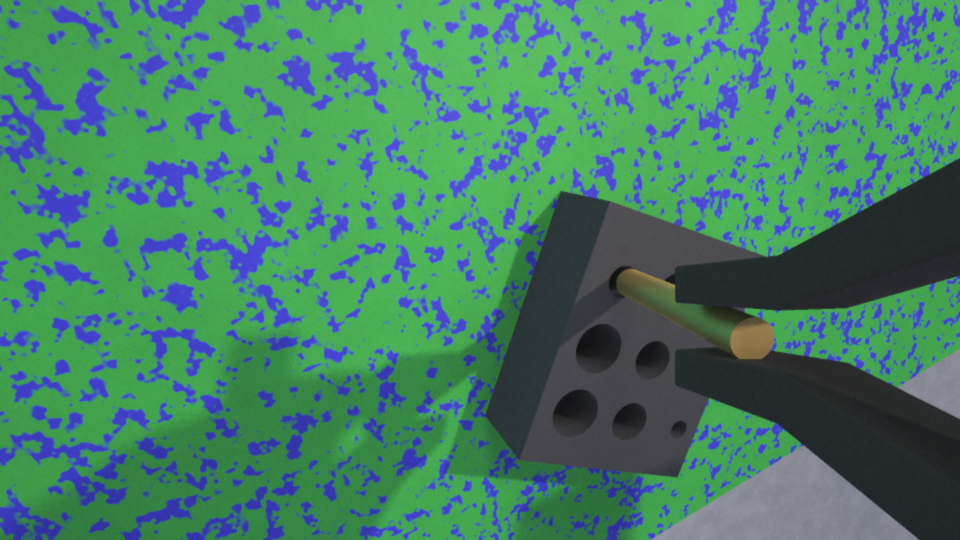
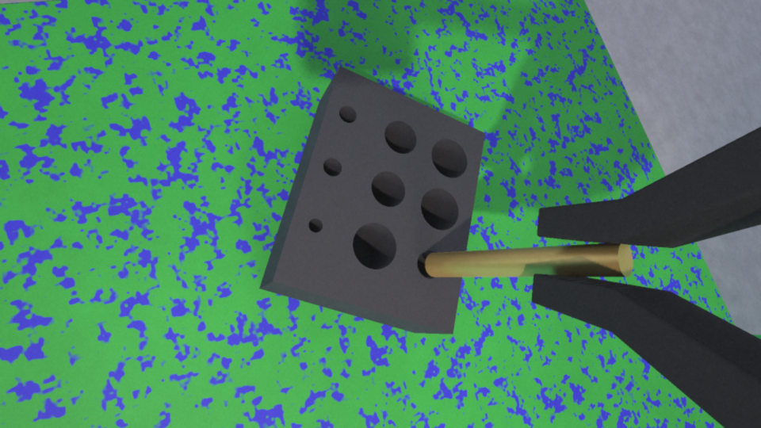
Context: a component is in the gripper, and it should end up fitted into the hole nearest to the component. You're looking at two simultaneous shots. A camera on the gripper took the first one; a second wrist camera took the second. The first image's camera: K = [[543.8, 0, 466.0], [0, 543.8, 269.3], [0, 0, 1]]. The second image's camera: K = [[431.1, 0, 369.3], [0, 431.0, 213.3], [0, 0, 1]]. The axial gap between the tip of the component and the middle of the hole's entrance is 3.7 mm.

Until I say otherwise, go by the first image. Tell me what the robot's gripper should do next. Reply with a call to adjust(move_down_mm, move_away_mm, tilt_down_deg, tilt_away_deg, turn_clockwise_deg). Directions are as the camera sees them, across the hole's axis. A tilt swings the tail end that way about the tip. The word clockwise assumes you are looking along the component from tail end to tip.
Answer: adjust(0.7, 0.0, -1, 17, 0)
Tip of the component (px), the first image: x=630, y=282
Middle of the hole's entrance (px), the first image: x=623, y=282
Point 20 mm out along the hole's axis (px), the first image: x=659, y=297
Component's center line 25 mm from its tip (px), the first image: x=659, y=296
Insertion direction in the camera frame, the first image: [-0.34, -0.24, 0.91]
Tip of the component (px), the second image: x=433, y=264
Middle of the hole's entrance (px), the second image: x=429, y=264
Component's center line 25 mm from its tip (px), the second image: x=482, y=263
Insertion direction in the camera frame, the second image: [-0.37, 0.23, 0.90]
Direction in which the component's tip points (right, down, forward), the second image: [-0.62, 0.11, 0.78]
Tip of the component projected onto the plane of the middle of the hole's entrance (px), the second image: x=429, y=265
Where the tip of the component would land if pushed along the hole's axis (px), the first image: x=623, y=280
